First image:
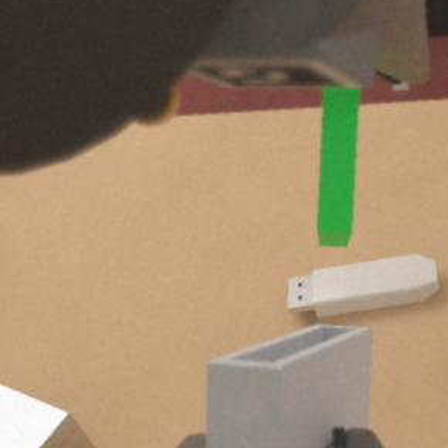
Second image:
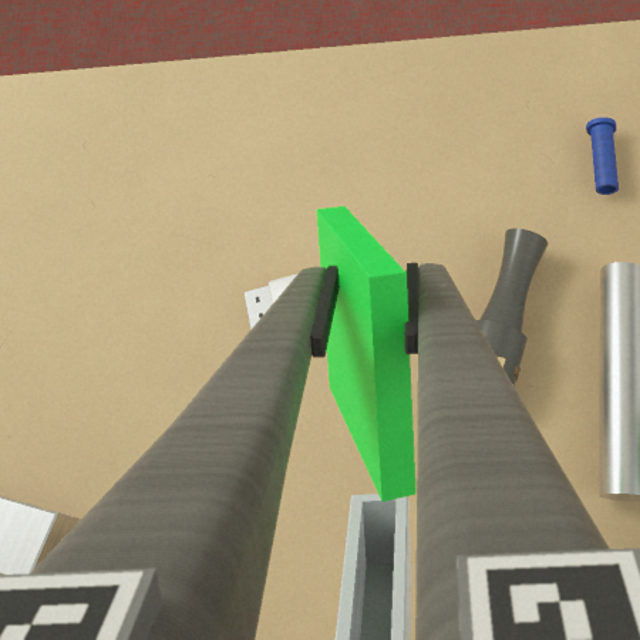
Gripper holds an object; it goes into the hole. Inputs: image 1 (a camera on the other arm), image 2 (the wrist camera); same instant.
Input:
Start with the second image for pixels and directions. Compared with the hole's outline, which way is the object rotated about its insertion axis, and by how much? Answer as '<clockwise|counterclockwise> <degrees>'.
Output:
counterclockwise 17

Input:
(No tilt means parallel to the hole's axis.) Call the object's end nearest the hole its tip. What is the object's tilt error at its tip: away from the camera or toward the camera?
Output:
The tip is off by 5° toward the camera.

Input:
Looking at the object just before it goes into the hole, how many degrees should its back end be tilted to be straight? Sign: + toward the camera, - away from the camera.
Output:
+5°

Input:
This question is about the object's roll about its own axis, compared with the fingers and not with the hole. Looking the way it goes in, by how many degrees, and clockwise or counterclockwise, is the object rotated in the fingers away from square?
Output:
It's rotated 17° counterclockwise away from square.

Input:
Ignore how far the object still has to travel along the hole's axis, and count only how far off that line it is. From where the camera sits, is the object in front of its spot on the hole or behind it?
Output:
behind

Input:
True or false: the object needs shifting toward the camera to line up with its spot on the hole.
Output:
True
